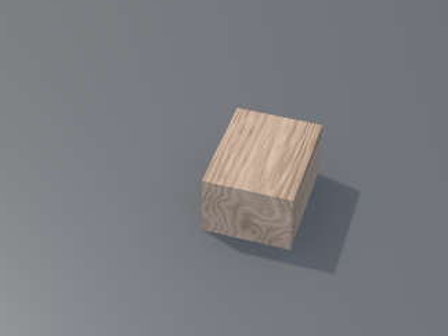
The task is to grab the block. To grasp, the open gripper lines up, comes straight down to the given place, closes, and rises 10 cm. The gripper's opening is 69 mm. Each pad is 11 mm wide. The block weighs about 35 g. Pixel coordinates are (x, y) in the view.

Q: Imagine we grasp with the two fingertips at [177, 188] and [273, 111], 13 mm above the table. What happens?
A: It slips out as the fingers close.
